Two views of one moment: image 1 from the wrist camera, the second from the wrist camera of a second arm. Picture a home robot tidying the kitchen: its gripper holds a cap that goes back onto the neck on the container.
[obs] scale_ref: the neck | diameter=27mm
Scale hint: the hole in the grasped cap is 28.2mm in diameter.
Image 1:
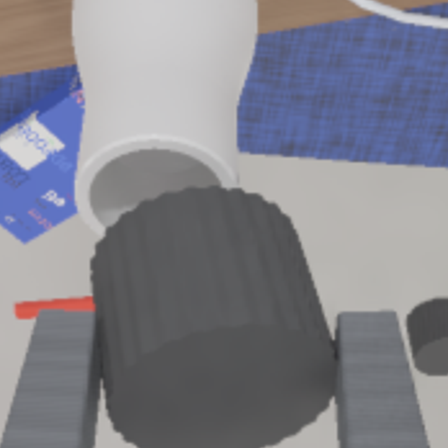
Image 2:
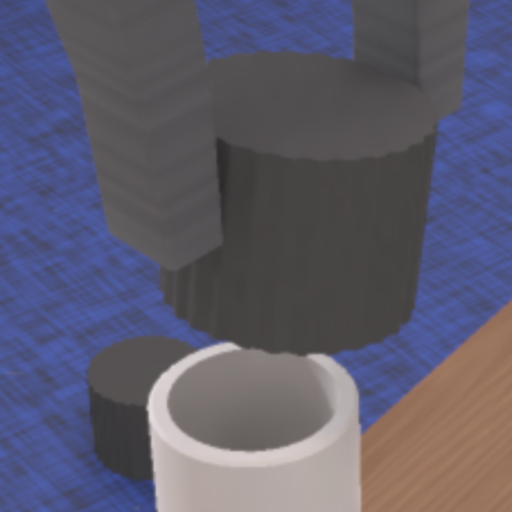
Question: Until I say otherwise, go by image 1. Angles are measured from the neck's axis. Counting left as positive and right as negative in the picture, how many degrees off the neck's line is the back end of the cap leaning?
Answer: -9°
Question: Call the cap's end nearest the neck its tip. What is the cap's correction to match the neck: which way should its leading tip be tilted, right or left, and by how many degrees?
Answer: Right, 9 degrees
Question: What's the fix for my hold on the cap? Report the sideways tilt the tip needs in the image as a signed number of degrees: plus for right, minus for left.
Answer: 9°
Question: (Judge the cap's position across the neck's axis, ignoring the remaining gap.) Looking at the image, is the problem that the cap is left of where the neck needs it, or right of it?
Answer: It's right of it.
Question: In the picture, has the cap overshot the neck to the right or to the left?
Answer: It has overshot to the right.
